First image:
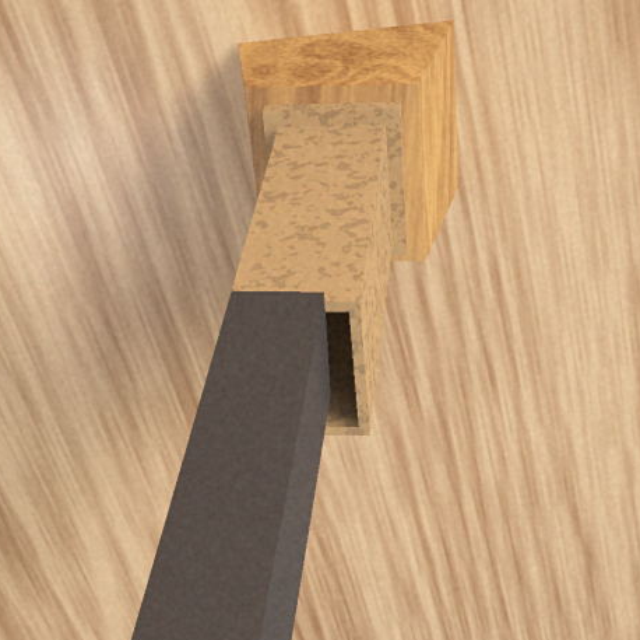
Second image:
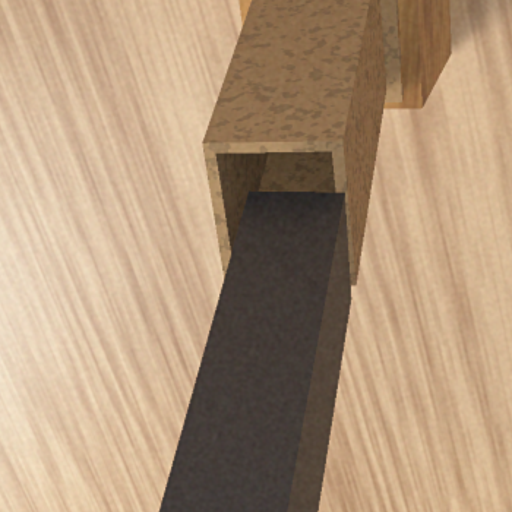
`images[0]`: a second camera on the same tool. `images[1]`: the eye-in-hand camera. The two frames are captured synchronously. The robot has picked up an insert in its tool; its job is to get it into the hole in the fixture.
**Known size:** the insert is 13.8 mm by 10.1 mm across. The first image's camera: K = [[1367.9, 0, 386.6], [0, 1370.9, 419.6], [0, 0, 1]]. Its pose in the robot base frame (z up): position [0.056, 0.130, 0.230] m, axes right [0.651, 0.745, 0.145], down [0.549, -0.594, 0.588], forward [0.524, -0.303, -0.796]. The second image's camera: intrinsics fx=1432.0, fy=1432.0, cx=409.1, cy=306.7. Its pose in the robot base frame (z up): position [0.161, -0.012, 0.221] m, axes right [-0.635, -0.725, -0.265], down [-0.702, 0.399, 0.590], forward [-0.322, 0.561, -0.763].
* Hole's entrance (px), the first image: (301, 371)
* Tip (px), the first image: (282, 344)
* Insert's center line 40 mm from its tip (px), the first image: (226, 599)
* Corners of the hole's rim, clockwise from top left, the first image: (240, 312), (349, 311), (358, 427), (256, 427)
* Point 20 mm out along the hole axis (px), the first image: (279, 485)
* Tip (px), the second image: (301, 246)
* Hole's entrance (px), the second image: (281, 216)
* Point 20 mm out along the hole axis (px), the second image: (253, 333)
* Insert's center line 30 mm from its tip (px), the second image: (261, 435)
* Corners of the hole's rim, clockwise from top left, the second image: (215, 153), (331, 151), (344, 277), (235, 277)
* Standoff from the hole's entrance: 0.1 mm
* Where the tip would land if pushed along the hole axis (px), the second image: (301, 245)
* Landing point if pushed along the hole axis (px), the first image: (282, 344)
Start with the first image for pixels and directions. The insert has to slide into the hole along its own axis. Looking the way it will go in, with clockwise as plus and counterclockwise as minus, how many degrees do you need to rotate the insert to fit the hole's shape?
-2°
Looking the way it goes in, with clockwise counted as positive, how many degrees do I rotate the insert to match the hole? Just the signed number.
-2
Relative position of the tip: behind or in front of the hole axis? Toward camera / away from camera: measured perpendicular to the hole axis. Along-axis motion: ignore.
In front
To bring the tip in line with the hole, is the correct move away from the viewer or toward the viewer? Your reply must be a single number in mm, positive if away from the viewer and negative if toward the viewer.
3.1
